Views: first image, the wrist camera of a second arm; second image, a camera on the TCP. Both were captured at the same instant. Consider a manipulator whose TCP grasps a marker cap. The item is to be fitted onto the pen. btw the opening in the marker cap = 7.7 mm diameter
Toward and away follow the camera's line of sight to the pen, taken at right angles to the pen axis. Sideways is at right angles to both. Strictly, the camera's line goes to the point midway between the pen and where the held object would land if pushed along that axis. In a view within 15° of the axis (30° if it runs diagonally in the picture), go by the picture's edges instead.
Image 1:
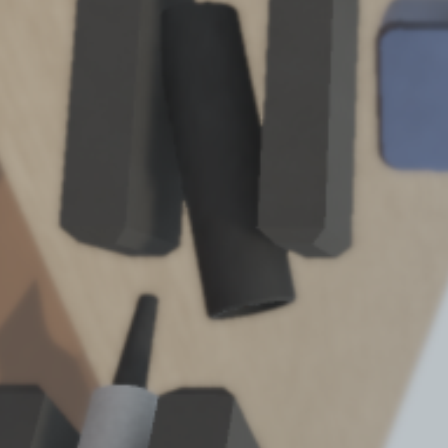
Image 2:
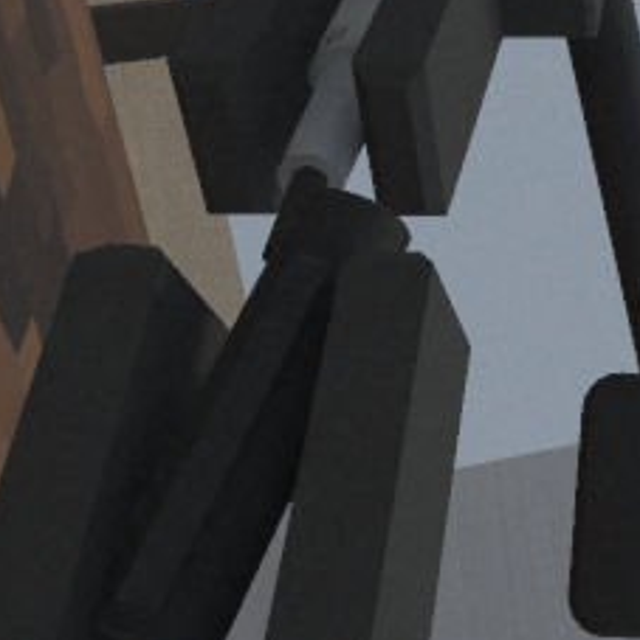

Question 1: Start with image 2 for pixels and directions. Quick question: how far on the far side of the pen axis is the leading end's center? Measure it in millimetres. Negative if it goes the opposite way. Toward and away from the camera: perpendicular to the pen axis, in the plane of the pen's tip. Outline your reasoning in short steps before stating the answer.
Image 2: leading end at [358, 216], pen at [274, 257]
Image 1: leading end at [252, 310], pen at [148, 297]
Let g be the gap along the axis, d the offset away from image 2's camera, and s the offset to the right in image 2
s ≈ 5.0 mm
In image 2 it looks -5.4 mm out along the axis: 0.72 g + 0.7 d - 0.02 s = -5.4
In image 1 it looks 10.5 mm across the axis (right is positive): -0.72 d + 0.69 s = 10.5
Solving: g = 2.2 mm, d = -9.8 mm
=> -9.8
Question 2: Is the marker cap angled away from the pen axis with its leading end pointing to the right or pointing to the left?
Right
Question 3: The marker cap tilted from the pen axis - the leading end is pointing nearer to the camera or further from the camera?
Nearer
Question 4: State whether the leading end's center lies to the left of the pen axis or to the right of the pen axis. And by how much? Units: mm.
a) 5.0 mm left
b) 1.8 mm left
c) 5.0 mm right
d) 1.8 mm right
c
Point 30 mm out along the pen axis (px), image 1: [200, 68]
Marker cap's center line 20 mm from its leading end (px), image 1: [218, 133]
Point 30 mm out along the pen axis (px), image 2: [132, 560]
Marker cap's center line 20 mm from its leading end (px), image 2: [242, 449]
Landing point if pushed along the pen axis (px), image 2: [364, 199]
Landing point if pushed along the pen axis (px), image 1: [249, 328]
